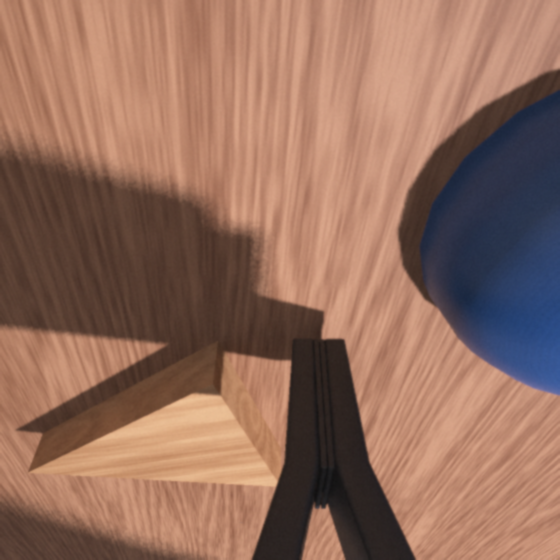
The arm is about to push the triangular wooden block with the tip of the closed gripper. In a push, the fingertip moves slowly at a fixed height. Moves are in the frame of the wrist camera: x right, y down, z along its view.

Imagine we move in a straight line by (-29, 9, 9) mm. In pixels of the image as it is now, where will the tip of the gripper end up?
(199, 392)

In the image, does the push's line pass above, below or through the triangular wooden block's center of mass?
Above it

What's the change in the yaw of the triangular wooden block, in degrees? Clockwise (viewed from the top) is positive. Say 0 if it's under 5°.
-15
